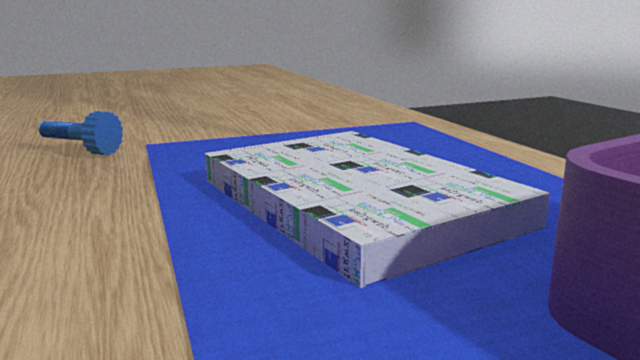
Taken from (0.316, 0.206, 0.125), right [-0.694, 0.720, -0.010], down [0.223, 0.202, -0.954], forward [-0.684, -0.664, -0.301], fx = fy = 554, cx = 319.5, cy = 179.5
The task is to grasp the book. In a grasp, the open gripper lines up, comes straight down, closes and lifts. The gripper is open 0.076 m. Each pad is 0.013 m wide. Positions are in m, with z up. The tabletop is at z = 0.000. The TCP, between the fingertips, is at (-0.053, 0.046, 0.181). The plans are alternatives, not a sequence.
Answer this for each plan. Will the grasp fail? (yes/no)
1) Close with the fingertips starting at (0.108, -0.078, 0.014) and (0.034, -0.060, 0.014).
yes
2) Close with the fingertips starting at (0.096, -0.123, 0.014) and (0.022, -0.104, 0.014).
yes
